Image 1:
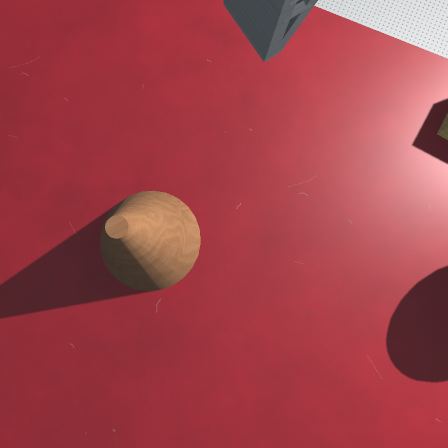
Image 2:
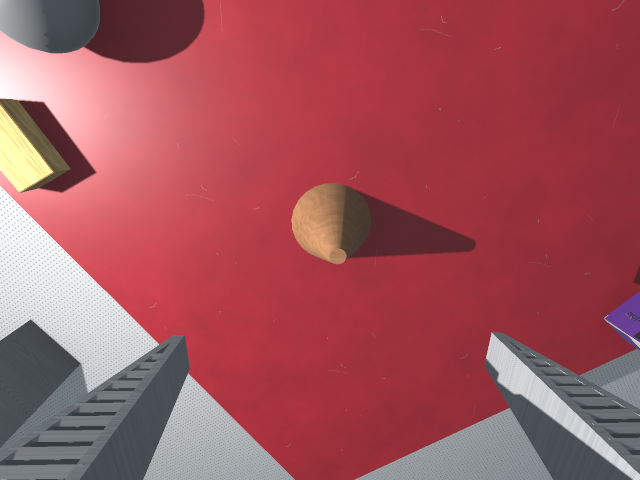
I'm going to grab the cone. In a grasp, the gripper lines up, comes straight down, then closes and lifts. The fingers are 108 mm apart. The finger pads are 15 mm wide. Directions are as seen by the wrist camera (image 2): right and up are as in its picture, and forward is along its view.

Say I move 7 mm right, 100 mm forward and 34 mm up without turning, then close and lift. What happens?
The fingers miss it, and close on air.

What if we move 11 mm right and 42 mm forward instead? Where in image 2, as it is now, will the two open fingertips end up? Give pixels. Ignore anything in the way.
(245, 321) and (465, 320)

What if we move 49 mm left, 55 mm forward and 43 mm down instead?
(136, 397) and (343, 395)

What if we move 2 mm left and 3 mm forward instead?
(185, 348) and (477, 346)

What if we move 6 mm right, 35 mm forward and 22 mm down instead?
(231, 374) and (463, 372)

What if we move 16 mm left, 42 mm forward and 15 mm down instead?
(189, 352) and (410, 350)

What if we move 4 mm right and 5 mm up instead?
(199, 336) and (499, 334)

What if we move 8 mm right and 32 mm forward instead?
(234, 327) and (470, 326)

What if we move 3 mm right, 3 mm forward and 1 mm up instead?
(200, 347) and (492, 344)
